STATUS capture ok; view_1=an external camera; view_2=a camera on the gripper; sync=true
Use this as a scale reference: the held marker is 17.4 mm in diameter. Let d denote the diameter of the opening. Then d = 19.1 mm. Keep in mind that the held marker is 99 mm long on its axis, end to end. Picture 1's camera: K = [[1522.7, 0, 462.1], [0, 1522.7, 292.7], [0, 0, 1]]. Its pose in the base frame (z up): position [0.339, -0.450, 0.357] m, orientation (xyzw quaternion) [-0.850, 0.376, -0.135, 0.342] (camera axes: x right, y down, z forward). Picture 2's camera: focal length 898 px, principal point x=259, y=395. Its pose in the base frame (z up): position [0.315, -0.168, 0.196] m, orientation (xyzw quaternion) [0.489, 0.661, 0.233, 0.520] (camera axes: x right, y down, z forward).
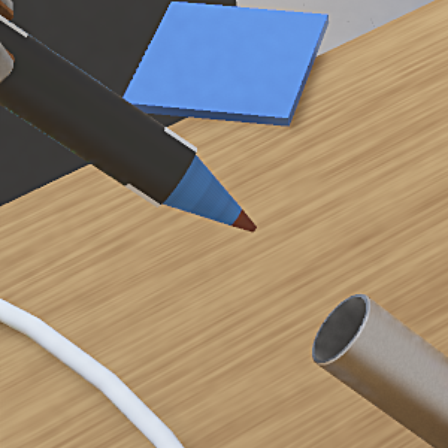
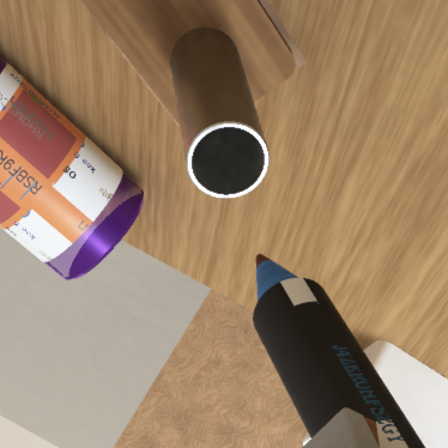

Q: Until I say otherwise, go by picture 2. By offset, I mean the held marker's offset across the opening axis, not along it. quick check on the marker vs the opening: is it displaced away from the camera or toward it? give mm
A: away from the camera, 8.8 mm

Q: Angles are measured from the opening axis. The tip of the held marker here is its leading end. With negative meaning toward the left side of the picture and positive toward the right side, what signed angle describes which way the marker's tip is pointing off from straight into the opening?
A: -10°

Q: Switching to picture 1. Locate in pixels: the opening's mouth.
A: x=339, y=328

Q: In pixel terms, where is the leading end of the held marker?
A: x=254, y=229

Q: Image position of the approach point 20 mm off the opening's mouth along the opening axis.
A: x=280, y=285

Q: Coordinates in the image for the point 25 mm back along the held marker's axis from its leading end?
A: x=169, y=172

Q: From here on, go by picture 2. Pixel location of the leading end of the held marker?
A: x=259, y=257

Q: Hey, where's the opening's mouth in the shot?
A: x=228, y=161

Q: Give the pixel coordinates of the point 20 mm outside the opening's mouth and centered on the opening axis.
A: x=237, y=201

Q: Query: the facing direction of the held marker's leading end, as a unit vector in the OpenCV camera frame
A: [-0.30, -0.63, 0.72]

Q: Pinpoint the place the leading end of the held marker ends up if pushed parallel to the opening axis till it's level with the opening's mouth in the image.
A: x=242, y=189

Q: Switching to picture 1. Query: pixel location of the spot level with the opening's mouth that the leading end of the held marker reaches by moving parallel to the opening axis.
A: x=349, y=300

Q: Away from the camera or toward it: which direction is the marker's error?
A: Away from the camera.

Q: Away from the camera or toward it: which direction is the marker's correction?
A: Toward the camera.
